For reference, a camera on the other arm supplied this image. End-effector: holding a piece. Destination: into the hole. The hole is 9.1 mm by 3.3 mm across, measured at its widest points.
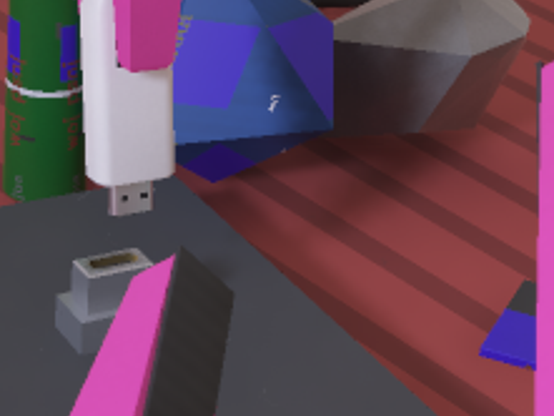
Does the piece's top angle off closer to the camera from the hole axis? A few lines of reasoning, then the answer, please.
If it were straight, the piece would be seen about 62° from end-on
It's seen about 70° from end-on
Its top leans 70 - 62 = 8° farther from the camera, so its tip points closer to the camera
Final answer: no
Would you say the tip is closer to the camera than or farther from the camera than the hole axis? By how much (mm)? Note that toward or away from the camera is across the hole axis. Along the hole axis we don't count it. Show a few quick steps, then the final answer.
Tip at [131, 212], hole at [113, 261]
Gap along the axis ≈ 7.3 mm
Pushed straight in, it lands at [130, 247]
Its miss has a component of 14.2 px farther from the camera
Scale that way ≈ 2.73 px/mm
Offset = 14.2 / 2.73 = 5.2 mm
Final answer: farther, 5.2 mm
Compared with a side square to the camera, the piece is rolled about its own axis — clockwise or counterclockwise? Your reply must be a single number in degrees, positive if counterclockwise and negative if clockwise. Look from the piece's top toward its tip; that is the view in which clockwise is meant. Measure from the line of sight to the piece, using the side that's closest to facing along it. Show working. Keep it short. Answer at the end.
Across its tip, its midline runs from [110, 215] to [153, 208]
Square to the camera, that would run from [108, 212] to [155, 211]
So it's rolled about 23° counterclockwise
Final answer: 23
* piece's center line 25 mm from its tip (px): [127, 78]
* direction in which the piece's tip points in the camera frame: [-0.06, 0.94, 0.34]
